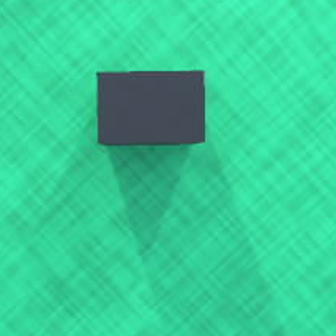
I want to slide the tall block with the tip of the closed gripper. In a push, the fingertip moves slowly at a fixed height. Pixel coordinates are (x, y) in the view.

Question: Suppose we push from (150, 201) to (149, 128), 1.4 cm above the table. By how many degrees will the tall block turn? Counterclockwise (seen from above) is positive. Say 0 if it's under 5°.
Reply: 0

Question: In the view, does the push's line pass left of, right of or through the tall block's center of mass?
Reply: Through it

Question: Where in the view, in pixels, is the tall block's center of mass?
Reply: (149, 112)

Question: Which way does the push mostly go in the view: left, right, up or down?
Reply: up
